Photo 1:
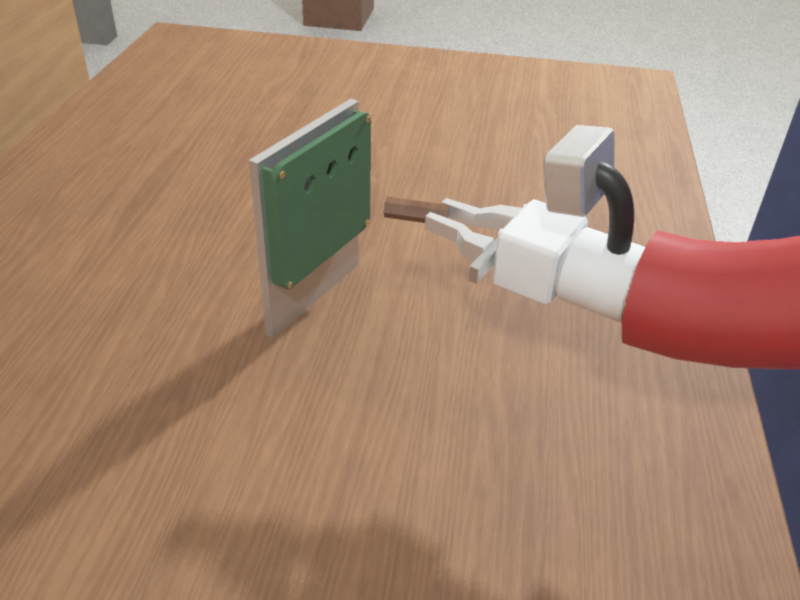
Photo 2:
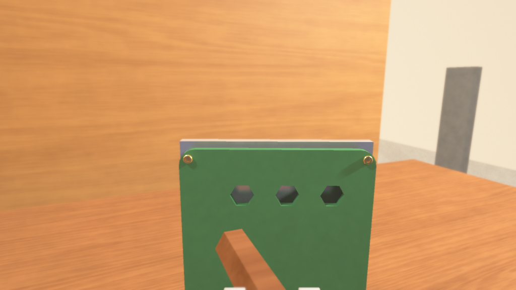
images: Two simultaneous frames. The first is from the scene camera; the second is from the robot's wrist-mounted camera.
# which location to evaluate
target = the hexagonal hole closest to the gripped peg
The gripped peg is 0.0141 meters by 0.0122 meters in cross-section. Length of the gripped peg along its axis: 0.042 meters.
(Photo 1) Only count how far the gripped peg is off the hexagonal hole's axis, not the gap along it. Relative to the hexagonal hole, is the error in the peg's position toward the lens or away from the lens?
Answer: Toward the lens
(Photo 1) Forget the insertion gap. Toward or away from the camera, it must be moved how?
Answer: Away from the camera
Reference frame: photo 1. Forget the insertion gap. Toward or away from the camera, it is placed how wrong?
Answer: Too much toward the camera
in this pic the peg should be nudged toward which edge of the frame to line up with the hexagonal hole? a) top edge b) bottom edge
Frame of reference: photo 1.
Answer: b
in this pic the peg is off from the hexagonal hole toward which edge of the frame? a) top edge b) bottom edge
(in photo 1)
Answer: a
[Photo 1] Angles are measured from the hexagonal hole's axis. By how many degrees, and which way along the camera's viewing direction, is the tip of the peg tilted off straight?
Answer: 18° toward the camera
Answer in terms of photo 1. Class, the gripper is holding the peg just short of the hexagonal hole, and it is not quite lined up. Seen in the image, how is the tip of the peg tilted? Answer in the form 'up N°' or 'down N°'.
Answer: down 12°
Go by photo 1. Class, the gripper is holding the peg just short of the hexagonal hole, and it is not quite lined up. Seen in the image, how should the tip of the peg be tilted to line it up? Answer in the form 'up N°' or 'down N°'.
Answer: up 12°
